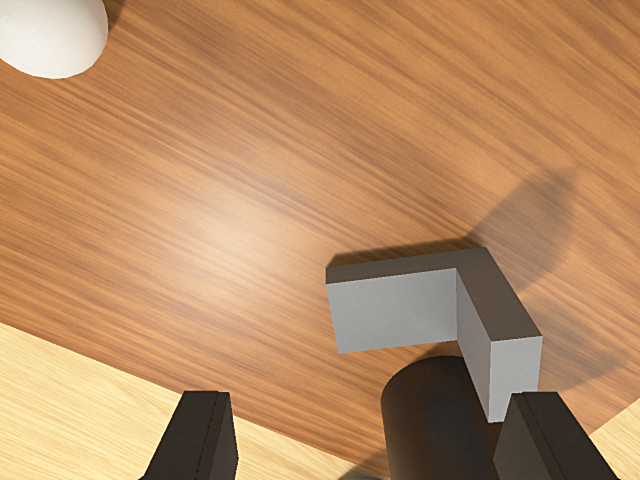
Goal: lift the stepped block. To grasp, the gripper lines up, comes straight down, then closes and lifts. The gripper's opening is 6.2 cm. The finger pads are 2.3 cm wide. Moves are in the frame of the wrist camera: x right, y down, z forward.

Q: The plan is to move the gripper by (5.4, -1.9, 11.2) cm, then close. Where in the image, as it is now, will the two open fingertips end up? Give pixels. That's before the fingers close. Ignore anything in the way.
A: (390, 290) and (519, 290)

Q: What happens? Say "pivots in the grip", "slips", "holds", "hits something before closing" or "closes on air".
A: holds

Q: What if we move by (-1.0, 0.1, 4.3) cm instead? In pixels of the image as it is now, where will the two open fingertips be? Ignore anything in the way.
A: (230, 374) and (419, 375)

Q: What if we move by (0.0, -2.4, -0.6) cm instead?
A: (229, 329) and (512, 330)

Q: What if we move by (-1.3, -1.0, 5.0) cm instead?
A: (225, 335) and (405, 336)

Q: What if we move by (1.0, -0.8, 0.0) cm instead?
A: (278, 389) and (545, 390)
